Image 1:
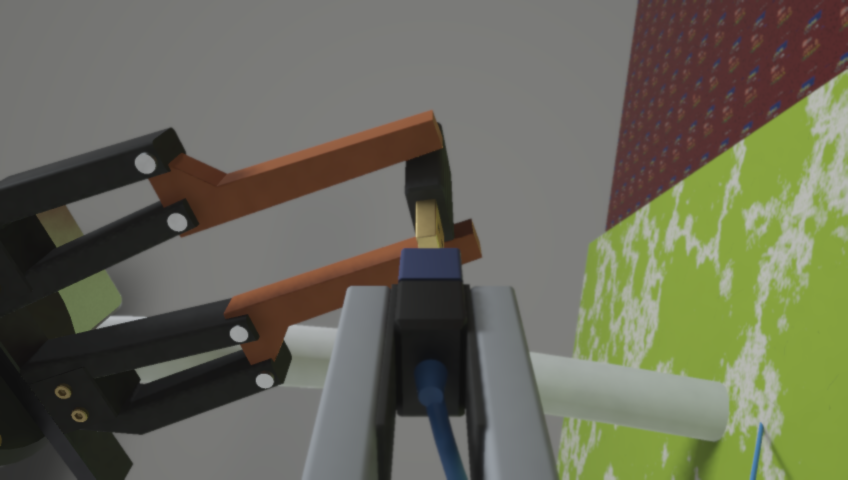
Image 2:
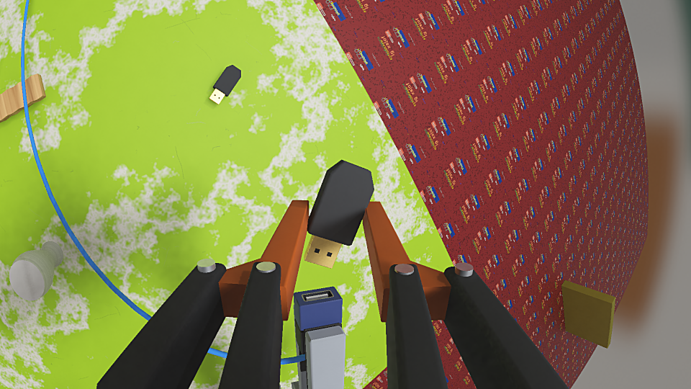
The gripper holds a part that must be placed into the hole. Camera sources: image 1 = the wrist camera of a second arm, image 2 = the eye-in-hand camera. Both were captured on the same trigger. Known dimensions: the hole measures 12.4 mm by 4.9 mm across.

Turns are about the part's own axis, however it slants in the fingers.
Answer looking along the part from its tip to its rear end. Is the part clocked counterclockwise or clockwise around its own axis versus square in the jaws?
clockwise
